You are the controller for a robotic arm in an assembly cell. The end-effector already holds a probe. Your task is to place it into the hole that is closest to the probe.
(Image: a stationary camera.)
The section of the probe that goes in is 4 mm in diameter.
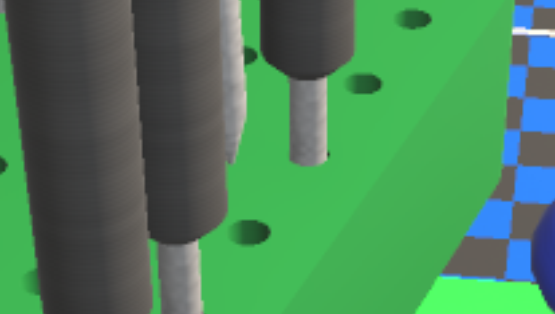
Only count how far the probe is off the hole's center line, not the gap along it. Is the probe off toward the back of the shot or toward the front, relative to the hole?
Toward the back

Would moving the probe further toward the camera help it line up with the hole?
Yes

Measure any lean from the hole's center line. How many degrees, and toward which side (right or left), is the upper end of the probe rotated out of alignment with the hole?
2.2° to the left

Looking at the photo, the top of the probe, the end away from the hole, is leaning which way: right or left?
left
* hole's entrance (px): x=248, y=232
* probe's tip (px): x=231, y=163
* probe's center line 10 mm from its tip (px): x=224, y=75
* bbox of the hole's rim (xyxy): [226, 219, 270, 245]
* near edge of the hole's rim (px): x=248, y=245
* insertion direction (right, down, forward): [0.01, 0.71, 0.70]
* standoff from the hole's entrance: 7.1 mm
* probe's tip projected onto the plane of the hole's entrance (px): x=233, y=221
